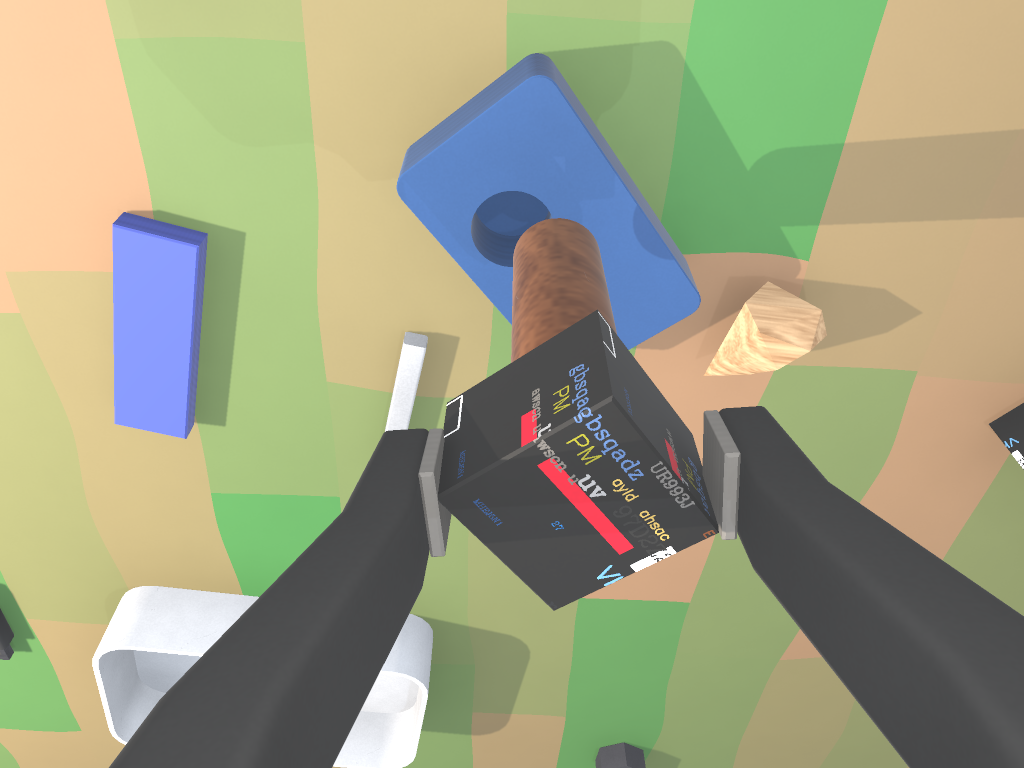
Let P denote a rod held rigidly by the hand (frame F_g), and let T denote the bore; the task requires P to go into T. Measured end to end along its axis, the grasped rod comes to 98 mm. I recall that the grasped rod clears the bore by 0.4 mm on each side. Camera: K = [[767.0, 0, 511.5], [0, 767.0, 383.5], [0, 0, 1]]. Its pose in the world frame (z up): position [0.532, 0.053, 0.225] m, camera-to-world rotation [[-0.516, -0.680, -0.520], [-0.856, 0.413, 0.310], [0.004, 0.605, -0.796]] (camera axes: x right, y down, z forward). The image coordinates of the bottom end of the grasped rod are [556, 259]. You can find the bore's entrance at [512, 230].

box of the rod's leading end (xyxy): [513, 218, 600, 298]
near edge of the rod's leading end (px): [555, 218]
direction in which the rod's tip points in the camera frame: [0.01, -0.56, 0.83]
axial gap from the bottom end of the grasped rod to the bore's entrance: 21 mm
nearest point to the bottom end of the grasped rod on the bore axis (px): [512, 264]
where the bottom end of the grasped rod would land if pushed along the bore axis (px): [553, 225]

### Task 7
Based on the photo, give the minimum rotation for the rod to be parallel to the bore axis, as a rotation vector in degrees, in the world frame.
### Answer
[-1, -3, 0]

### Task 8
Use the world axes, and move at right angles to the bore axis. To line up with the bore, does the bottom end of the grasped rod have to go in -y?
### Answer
no

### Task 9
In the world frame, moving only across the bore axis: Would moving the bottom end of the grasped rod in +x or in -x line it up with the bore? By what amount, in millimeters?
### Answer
+x, 5 mm

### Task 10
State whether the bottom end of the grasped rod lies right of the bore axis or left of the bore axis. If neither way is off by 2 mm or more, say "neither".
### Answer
right

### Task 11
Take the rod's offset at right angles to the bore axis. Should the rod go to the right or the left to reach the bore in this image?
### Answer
The left

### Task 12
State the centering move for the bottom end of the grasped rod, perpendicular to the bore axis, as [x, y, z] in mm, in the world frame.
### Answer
[4.7, 10.8, 0.0]

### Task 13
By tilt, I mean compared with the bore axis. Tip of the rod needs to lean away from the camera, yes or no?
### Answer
No

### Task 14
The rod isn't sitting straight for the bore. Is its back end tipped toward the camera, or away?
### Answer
Toward

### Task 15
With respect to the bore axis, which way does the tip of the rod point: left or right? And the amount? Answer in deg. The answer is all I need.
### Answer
right, 1°

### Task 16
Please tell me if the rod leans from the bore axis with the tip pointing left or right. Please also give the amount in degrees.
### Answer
right, 1°

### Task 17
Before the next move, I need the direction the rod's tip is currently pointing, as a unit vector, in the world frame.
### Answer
[-0.06, 0.02, -1.00]

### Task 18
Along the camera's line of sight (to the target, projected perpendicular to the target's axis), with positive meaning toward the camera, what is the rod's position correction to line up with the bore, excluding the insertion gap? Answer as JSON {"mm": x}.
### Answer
{"mm": -1}
